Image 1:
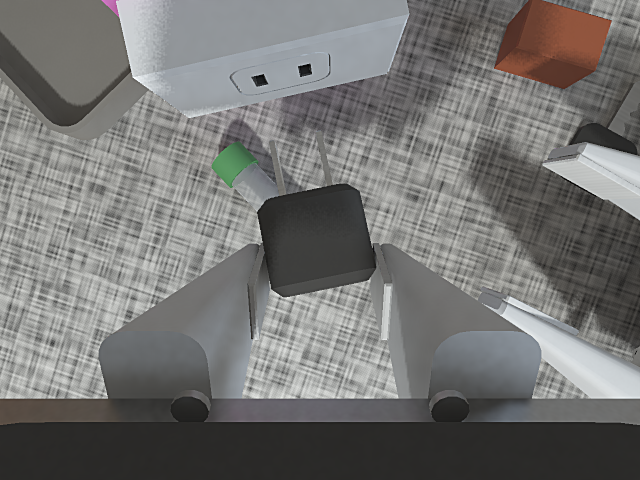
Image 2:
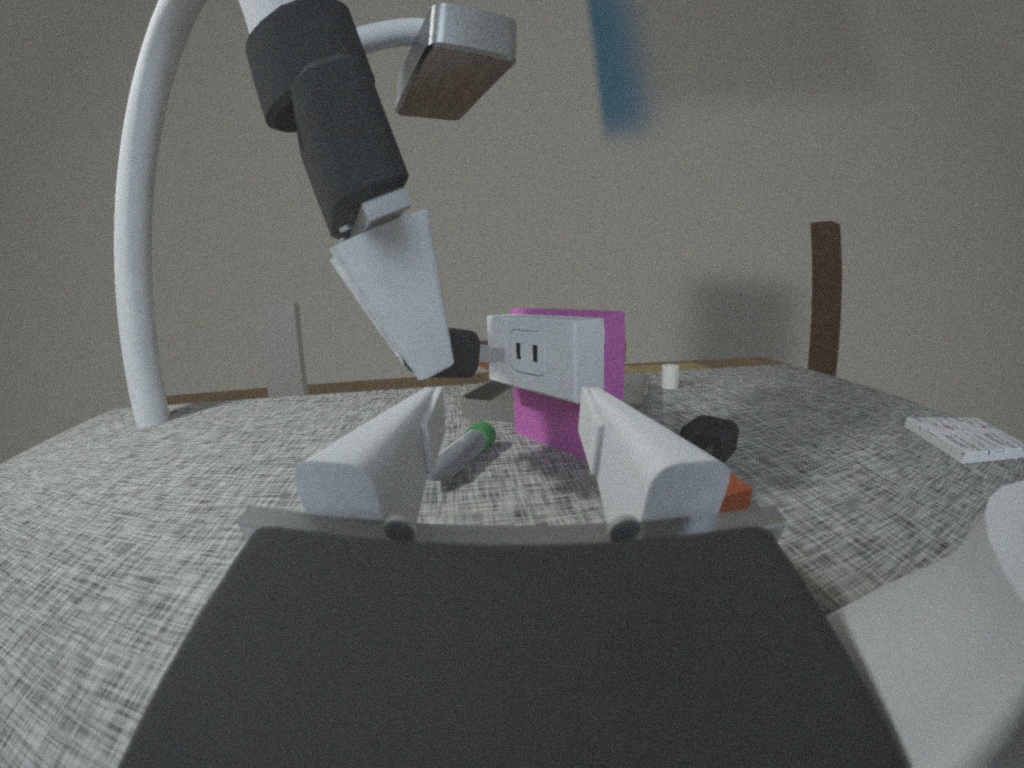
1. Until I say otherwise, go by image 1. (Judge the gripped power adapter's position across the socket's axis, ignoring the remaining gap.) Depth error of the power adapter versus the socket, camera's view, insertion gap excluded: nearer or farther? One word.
nearer
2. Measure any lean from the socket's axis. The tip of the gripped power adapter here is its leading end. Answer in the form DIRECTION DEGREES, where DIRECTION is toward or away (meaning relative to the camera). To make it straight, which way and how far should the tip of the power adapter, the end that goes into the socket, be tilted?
toward 9
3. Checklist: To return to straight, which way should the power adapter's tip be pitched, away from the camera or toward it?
The tip should be pitched 9° toward the camera.
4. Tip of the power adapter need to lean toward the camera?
Yes
